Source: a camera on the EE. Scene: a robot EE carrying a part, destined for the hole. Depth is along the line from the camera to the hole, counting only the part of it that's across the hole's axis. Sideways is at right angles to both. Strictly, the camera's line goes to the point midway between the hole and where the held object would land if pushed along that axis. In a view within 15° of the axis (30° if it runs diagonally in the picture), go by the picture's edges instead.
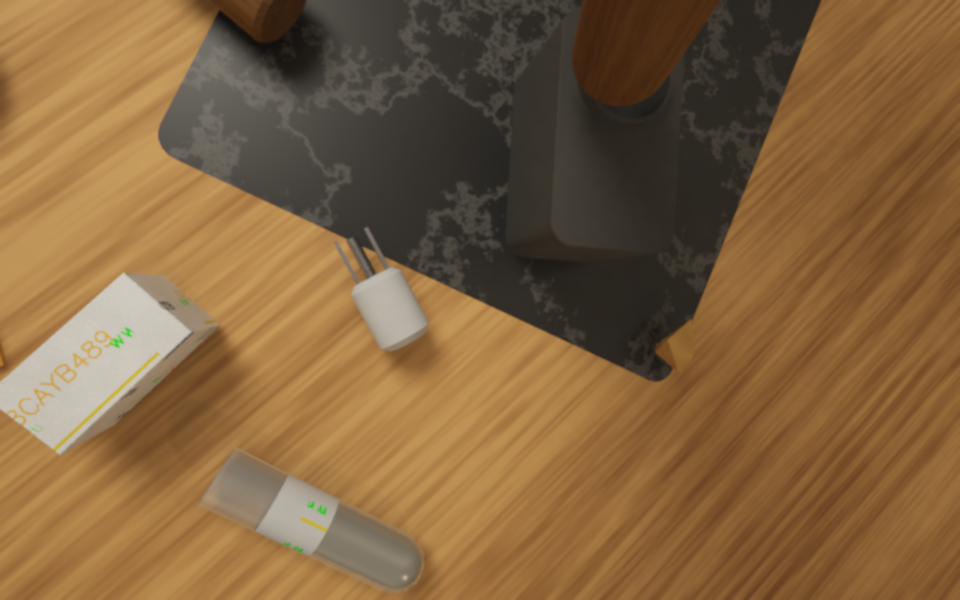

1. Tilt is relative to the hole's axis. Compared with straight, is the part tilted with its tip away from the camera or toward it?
It's tilted with its tip away from the camera.
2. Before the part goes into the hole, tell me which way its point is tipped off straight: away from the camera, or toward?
Away
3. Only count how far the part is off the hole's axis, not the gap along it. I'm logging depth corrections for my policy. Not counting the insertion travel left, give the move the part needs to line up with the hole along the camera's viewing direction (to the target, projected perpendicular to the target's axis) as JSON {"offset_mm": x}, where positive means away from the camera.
{"offset_mm": 10.8}
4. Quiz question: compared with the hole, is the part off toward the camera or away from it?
Toward it
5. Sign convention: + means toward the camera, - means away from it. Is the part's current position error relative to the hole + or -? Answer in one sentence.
The error is +.
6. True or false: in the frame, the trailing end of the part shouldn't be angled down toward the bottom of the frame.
False
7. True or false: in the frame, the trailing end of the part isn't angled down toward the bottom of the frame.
True
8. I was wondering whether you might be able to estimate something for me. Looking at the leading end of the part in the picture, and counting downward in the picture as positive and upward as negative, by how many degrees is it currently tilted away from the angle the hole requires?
+11°
